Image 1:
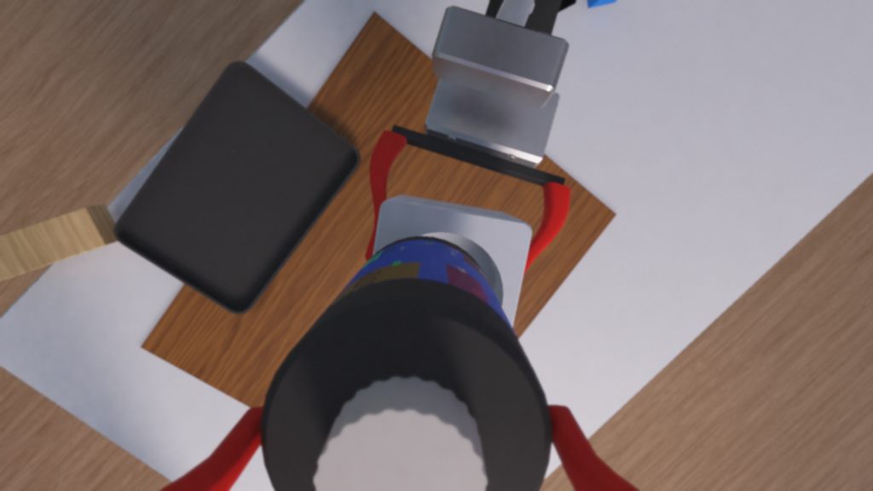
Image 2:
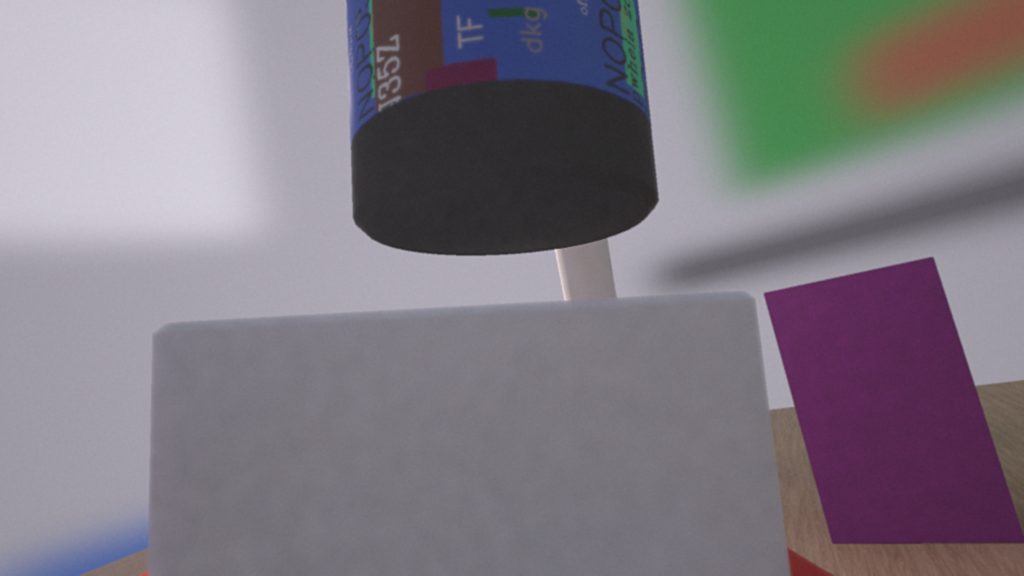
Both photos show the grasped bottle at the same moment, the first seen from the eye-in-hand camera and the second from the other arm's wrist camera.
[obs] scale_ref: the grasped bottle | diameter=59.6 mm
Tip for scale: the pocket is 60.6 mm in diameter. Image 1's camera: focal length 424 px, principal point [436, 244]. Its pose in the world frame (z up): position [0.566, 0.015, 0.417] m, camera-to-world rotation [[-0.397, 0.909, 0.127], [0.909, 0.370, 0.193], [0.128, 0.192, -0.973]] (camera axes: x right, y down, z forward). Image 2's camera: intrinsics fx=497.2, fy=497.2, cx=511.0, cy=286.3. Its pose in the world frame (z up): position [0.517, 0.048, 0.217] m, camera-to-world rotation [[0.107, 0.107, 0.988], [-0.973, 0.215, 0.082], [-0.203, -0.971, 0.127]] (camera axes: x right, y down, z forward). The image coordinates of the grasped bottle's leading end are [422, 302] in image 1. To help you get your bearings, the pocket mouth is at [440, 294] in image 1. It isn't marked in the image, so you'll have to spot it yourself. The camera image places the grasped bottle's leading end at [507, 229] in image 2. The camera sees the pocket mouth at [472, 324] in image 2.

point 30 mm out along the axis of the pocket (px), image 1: [441, 314]
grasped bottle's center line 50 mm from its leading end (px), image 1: [417, 347]
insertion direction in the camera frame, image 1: [0.00, -0.15, 0.99]
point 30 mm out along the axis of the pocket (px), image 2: [463, 176]
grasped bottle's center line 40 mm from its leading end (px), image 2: [495, 45]
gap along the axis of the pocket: 18.8 mm
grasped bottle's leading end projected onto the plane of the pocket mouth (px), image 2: [513, 321]
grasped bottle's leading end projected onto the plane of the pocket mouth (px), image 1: [423, 291]
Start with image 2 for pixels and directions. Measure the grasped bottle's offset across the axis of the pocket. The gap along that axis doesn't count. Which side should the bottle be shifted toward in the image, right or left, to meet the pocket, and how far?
Left, 8.1 mm
